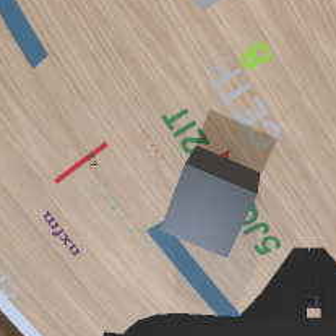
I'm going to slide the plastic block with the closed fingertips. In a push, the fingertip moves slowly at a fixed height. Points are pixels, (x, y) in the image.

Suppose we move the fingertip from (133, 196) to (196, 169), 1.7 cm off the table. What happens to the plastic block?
It slides, and turns clockwise by about 30° (seen from above).
